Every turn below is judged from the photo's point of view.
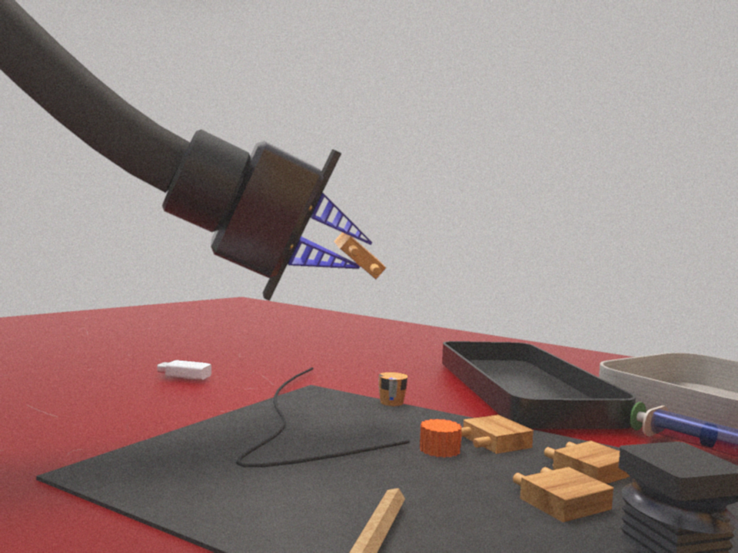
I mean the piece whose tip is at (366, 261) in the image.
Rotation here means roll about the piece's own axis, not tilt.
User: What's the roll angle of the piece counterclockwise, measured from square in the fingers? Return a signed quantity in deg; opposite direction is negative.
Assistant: -15.3
